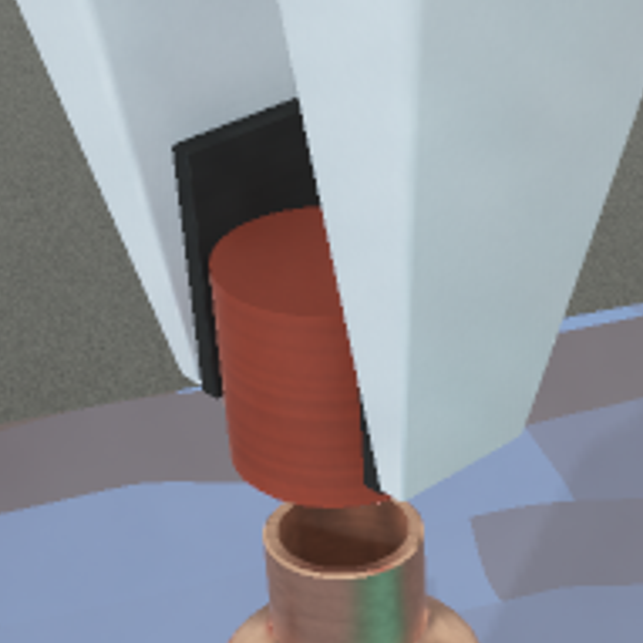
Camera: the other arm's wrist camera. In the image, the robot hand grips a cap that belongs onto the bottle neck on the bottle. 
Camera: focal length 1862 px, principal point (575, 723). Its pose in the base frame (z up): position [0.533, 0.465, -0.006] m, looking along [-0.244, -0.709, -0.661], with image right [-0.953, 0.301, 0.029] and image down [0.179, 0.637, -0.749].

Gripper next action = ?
It's lined up and straight, so slide it straight on.
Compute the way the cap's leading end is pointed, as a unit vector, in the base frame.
[0.00, 0.00, -1.00]
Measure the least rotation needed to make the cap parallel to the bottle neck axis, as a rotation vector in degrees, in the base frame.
[0, 0, 0]
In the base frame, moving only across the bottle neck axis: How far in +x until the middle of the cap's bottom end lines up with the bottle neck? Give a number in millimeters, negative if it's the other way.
0.1
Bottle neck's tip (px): (343, 528)
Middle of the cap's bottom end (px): (339, 448)
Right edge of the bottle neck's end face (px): (423, 524)
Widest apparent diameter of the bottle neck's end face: 161 px
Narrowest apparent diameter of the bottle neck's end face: 93 px
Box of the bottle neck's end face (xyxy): [262, 483, 423, 576]
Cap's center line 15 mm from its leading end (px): (330, 321)
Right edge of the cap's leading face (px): (446, 443)
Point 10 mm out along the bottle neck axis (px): (338, 451)
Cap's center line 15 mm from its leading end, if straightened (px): (331, 321)
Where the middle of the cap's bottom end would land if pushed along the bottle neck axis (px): (344, 528)
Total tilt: 0.0 degrees
